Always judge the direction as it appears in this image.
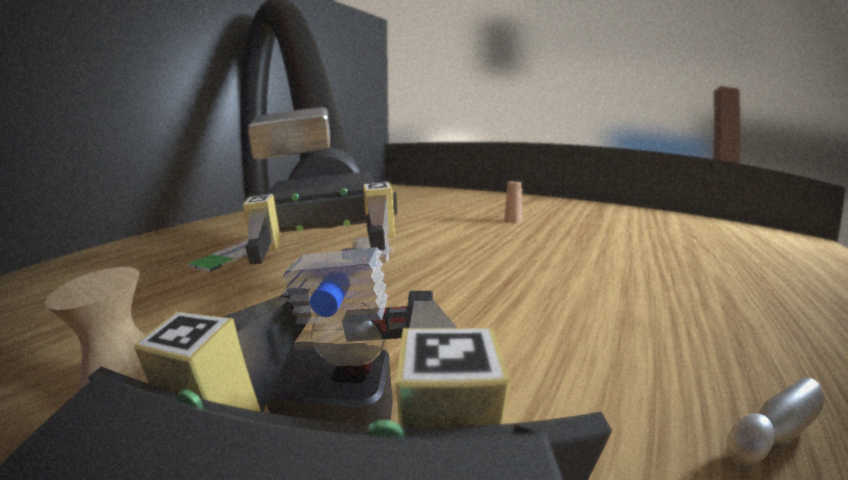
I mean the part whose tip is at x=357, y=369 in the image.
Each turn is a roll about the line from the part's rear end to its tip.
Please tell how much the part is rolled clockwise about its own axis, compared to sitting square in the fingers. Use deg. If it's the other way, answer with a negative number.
0
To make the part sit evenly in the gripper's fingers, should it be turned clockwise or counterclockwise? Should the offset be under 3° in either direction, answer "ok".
ok
